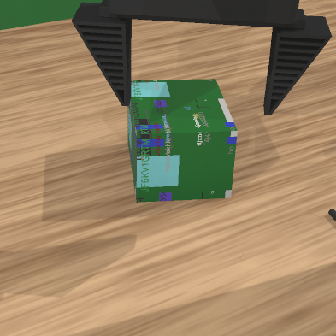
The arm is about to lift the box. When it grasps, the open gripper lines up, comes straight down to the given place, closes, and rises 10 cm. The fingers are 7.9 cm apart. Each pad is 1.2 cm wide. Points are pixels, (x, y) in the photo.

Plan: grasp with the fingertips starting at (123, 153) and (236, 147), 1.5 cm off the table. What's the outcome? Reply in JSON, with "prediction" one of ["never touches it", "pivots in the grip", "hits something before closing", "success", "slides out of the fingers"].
{"prediction": "success"}
